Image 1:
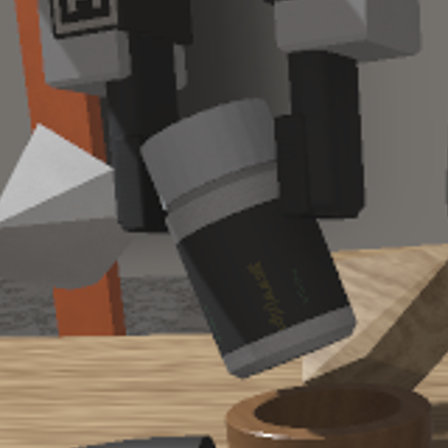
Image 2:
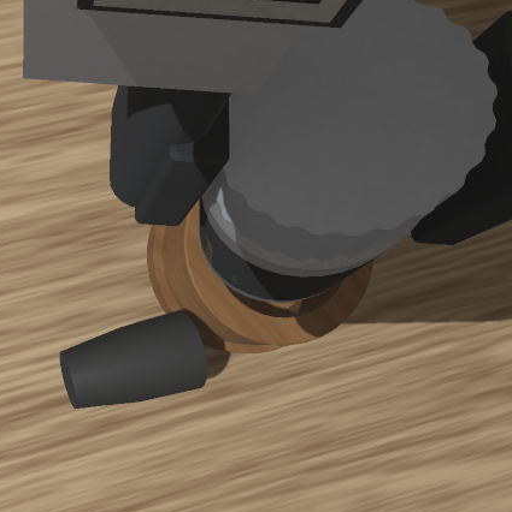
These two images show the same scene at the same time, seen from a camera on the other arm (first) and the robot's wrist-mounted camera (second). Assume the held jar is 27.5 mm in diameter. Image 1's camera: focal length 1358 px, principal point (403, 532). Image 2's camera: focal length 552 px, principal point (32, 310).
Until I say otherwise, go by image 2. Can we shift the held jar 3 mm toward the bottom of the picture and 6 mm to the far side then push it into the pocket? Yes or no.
No. Swing the held jar's rear end 11° toward the bottom of the picture and 20° to the far side, pivoting on its leading end. Then make that move, and push it straight in.
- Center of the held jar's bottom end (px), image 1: (296, 357)
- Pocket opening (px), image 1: (328, 407)
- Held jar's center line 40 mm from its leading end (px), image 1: (218, 164)
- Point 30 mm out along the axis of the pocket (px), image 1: (318, 255)
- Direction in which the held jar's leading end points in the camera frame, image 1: [0.37, 0.92, 0.13]
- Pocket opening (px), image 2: (282, 244)
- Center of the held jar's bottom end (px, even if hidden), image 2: (277, 230)
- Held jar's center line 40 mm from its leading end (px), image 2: (326, 141)
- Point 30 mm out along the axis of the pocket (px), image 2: (394, 210)
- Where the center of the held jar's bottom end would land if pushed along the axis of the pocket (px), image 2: (251, 239)
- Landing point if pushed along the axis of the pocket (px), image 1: (300, 404)
